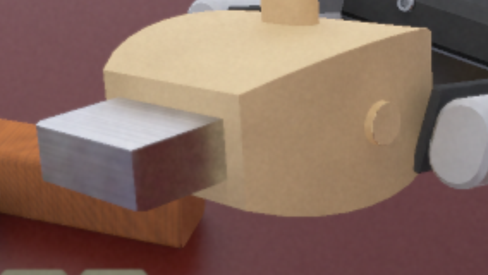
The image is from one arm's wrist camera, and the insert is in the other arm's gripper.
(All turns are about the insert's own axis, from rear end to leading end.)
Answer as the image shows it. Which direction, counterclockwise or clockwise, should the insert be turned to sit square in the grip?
clockwise

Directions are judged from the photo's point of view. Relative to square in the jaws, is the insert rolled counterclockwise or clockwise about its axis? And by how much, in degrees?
counterclockwise, 12°

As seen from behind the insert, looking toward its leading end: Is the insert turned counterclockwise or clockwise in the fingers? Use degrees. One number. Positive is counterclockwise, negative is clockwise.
-12
